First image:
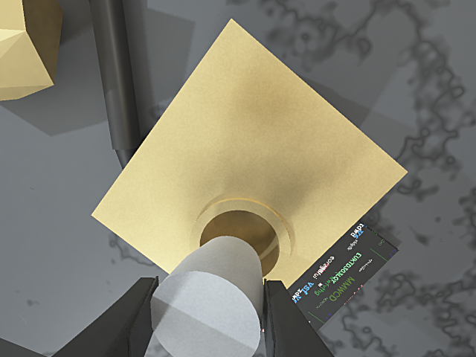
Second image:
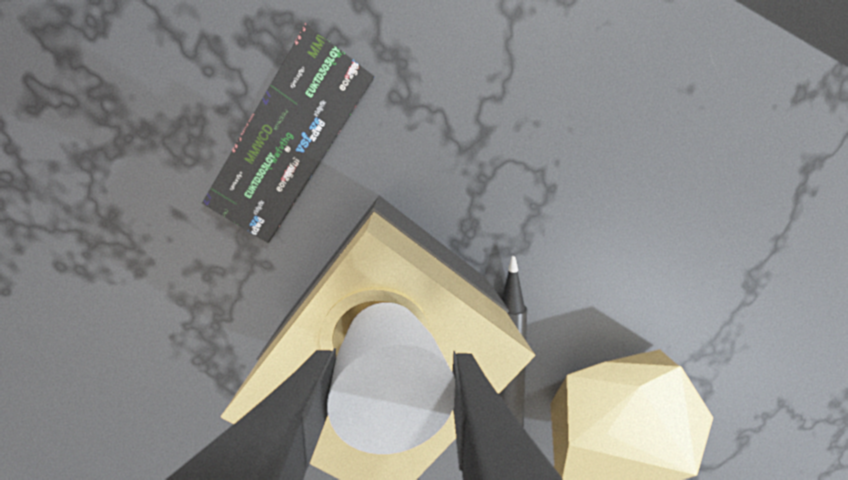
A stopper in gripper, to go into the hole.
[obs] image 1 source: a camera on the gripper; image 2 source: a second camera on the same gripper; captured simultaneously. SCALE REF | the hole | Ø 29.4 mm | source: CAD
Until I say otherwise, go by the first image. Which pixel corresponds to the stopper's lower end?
[229, 265]
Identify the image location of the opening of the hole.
[239, 247]
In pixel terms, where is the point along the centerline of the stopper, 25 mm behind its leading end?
[207, 312]
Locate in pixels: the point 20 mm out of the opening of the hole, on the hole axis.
[233, 279]
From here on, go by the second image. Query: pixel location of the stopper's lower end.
[384, 335]
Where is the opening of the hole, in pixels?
[376, 340]
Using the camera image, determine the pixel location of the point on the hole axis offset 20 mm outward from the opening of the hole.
[371, 380]
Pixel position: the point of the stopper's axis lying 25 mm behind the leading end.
[392, 389]
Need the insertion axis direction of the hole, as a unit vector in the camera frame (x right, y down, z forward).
[-0.07, -0.26, 0.96]
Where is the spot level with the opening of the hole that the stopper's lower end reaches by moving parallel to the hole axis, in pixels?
[385, 328]
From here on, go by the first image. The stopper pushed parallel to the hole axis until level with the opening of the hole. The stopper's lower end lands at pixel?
[230, 259]
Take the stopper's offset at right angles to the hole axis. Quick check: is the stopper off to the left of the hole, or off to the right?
It's off to the left.
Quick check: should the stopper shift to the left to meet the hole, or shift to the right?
It should shift to the right.
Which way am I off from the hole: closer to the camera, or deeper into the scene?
Deeper into the scene.
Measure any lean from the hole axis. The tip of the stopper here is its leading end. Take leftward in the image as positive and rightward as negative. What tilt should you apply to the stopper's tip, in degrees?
6.9°
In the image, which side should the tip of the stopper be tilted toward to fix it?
Left
